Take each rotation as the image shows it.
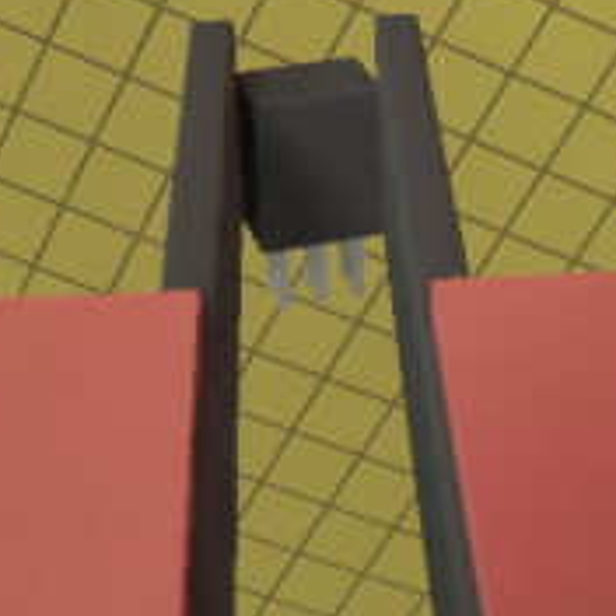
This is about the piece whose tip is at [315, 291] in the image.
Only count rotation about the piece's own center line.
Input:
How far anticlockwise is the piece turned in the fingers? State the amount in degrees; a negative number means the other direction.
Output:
14.7
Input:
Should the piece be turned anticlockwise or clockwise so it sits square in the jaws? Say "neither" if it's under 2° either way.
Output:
clockwise
